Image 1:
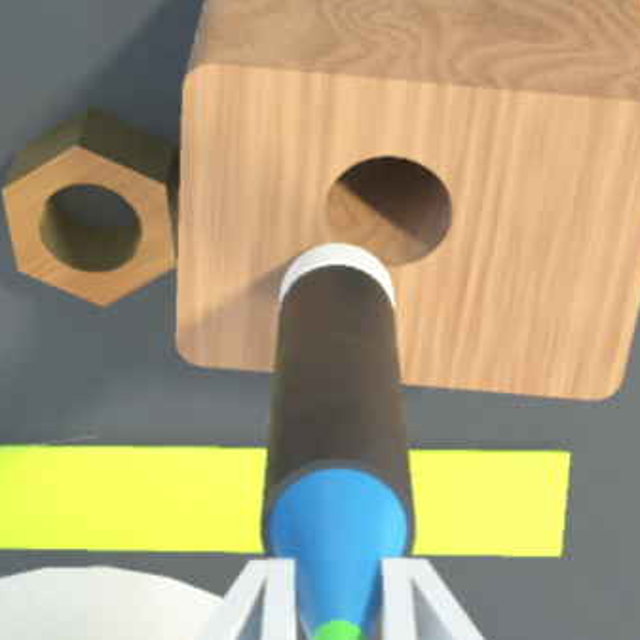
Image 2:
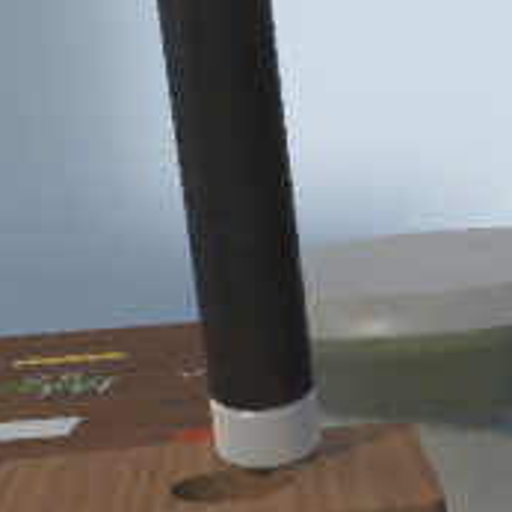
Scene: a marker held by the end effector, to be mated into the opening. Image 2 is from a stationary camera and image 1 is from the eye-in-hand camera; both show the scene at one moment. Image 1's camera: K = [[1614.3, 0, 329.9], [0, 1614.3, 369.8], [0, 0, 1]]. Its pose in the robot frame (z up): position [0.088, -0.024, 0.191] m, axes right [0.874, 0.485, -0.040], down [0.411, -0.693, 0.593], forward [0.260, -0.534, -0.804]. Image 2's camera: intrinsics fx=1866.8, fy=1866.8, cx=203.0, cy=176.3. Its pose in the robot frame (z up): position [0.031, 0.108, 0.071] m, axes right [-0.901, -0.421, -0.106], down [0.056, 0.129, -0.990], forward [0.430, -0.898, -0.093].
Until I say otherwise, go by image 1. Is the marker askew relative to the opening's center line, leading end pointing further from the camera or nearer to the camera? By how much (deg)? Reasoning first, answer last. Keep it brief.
If it were straight, the marker would be seen about 34° from end-on
It's seen about 19° from end-on
Its back end leans 34 - 19 = 15° nearer to the camera, so its leading end points further from the camera
Answer: Further, 15°
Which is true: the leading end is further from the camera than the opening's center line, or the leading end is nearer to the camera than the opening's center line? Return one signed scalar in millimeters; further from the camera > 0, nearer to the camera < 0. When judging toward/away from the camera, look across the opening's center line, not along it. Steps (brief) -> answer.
Image 1: leading end at [336, 294], opening at [388, 212]
Image 2: leading end at [269, 446], opening at [231, 485]
Let g be the gap along the axis, d the offset away from image 1's camera, and s the offset to the right in image 1
s ≈ -6.5 mm
In image 1 it looks 11.3 mm out along the axis: 0.51 g + 0.86 d + 0.03 s = 11.3
In image 2 it looks 5.0 mm out along the axis: 0.97 g + 0.25 d - 0.01 s = 5.0
Solving: g = 1.9 mm, d = 12.2 mm
Answer: 12.2
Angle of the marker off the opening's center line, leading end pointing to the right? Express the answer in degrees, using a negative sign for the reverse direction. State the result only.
-2
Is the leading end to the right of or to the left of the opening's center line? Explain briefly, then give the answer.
Leading end at [336, 294], opening at [388, 212]
Gap along the axis ≈ 1.9 mm
Pushed straight in, it lands at [337, 287]
Its miss has a component of 47.8 px to the left
Scale that way ≈ 7.36 px/mm
Offset = 47.8 / 7.36 = 6.5 mm
Answer: Left
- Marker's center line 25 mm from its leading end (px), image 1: [337, 360]
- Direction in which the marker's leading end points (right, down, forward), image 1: [0.00, -0.37, 0.93]
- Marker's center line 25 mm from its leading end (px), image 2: [250, 289]
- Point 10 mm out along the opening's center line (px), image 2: [223, 414]
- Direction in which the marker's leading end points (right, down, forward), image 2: [0.12, 0.93, 0.35]
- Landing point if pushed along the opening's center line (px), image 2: [270, 458]
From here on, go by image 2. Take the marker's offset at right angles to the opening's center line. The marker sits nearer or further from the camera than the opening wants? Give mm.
Further, 12.5 mm.
